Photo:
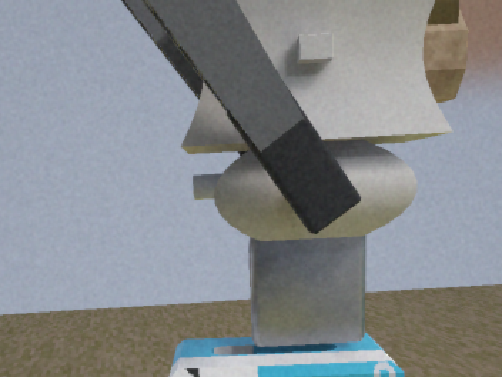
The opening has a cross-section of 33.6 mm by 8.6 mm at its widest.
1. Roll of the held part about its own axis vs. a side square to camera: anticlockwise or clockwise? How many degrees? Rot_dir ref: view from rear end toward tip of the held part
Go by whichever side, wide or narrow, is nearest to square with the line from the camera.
anticlockwise, 8°
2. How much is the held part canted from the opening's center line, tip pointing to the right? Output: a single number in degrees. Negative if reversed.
1
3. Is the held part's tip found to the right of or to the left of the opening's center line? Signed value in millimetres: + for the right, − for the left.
9.2
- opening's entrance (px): [273, 348]
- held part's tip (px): [308, 342]
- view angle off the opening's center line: 74°
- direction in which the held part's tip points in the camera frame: [0.05, 0.96, 0.26]
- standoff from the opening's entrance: 2.2 mm
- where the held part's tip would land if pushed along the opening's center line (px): [308, 350]
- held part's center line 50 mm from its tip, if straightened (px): [308, 141]
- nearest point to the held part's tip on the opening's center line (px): [273, 340]
